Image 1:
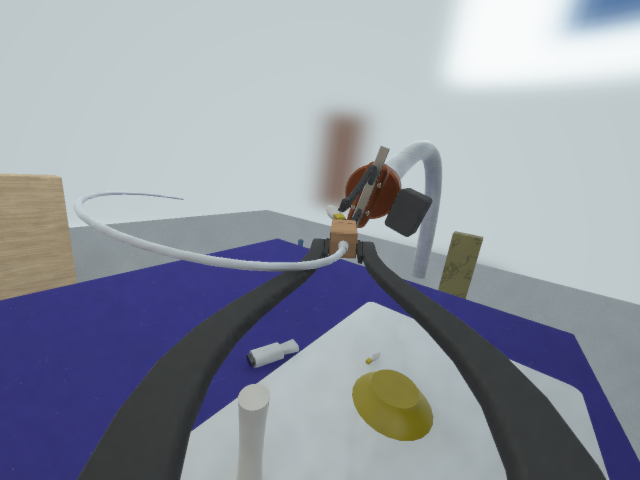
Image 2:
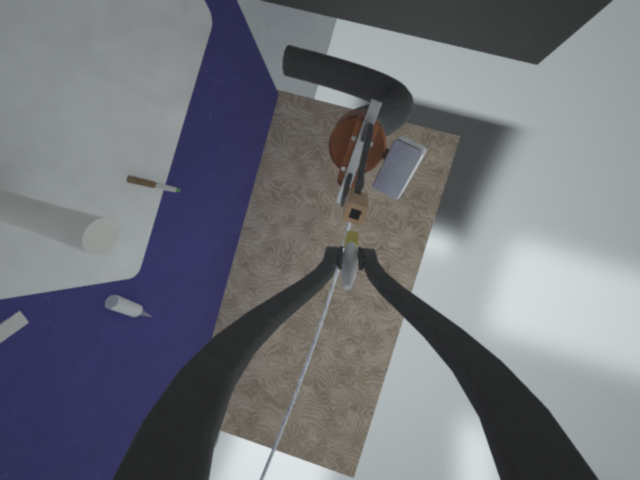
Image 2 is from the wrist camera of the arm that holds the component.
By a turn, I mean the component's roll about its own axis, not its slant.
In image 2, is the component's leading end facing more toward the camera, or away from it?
away
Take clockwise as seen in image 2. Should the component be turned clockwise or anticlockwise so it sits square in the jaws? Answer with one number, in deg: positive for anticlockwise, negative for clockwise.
15
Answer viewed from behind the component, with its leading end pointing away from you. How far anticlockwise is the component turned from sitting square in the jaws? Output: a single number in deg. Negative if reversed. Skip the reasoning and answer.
-15
